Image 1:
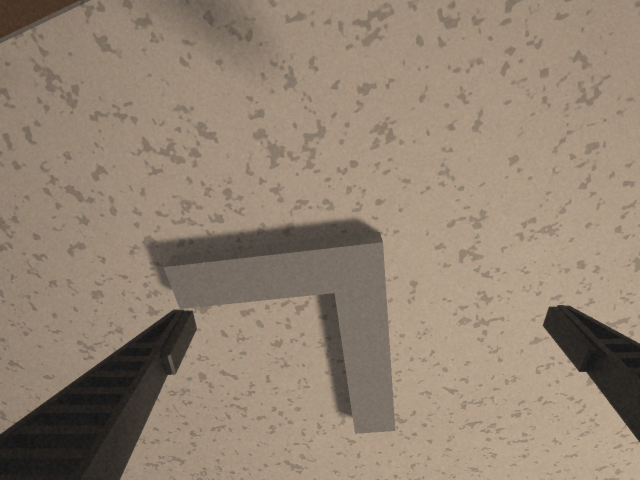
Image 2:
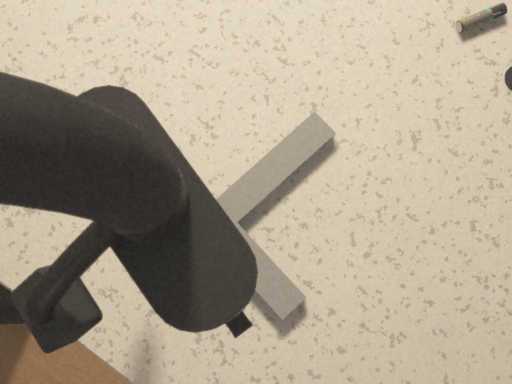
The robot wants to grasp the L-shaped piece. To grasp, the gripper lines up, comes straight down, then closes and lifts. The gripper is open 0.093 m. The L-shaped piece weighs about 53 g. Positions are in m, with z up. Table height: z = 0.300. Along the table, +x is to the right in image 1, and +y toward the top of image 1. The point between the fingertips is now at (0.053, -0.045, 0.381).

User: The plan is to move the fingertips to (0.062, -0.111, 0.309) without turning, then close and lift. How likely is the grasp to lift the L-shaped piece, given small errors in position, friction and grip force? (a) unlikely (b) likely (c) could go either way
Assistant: c

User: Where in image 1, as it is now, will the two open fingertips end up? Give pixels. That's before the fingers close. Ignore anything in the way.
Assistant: (275, 328) and (452, 326)

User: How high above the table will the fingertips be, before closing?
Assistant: 0.009 m

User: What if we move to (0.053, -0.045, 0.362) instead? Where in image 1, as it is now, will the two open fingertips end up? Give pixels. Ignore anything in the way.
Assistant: (214, 280) and (511, 276)

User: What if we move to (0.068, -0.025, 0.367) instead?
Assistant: (256, 232) and (596, 226)

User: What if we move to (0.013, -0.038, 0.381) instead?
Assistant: (43, 298) and (397, 293)

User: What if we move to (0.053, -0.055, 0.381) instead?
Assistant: (201, 346) and (534, 344)
